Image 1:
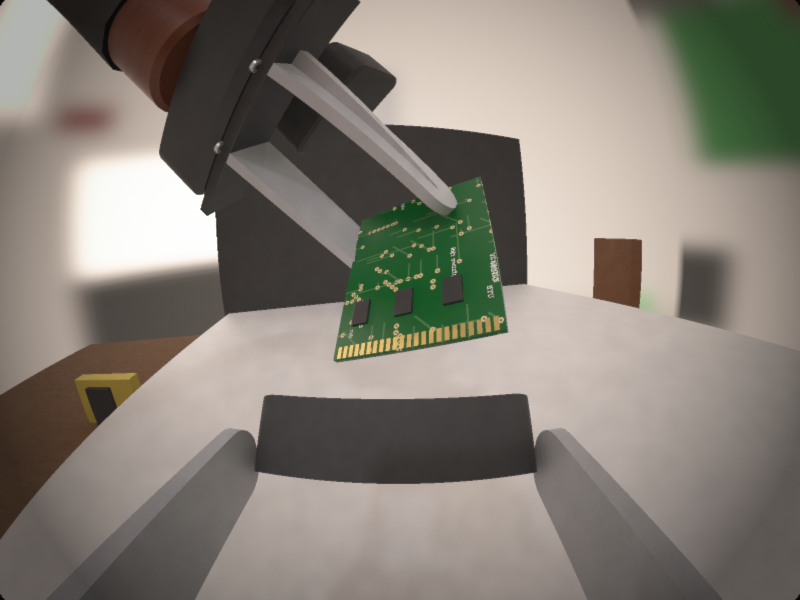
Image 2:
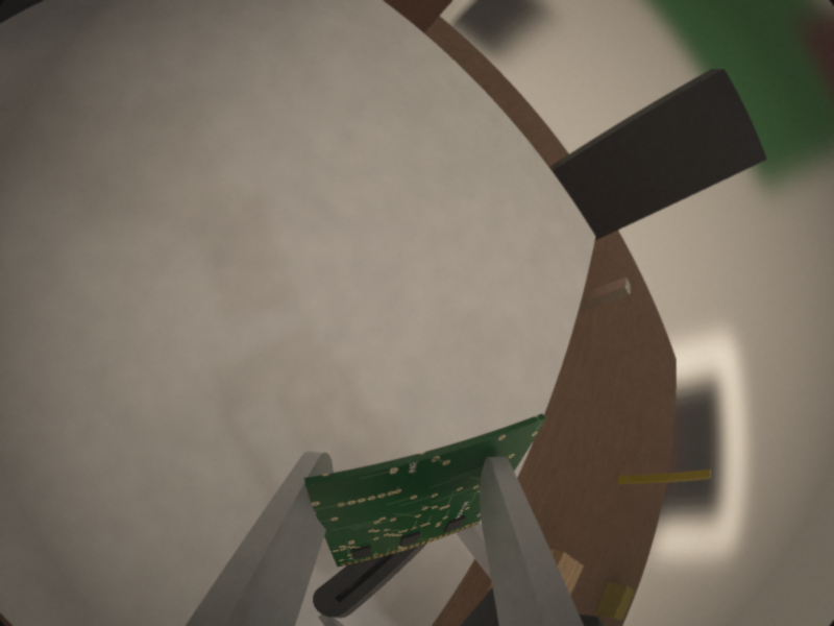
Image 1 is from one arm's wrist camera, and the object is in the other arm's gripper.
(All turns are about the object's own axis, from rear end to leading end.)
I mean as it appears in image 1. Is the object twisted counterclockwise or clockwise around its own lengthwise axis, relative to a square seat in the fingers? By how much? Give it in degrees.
clockwise, 23°
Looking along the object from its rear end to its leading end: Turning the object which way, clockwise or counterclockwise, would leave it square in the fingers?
clockwise
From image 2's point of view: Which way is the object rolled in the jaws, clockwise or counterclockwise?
counterclockwise
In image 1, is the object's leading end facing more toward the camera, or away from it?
toward
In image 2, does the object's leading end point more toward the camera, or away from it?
away
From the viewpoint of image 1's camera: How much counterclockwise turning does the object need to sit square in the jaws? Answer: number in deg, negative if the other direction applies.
23
